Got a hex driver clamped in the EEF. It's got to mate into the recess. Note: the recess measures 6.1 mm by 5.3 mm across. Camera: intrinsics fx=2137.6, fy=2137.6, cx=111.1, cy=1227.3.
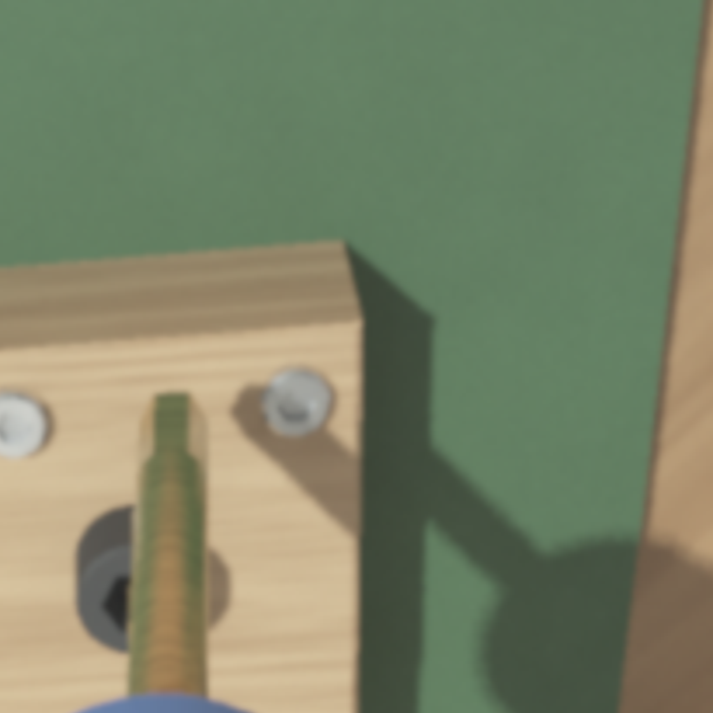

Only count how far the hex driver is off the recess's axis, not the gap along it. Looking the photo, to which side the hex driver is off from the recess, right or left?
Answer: Right
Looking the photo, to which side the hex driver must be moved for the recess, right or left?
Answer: Left
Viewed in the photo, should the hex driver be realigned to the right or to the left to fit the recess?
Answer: Left
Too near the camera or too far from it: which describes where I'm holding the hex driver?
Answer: Too near the camera.
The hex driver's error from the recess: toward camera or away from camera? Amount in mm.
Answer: Toward camera, 20 mm.
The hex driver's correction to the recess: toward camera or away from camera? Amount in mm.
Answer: Away from camera, 20 mm.
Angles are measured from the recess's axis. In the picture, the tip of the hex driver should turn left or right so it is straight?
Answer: left
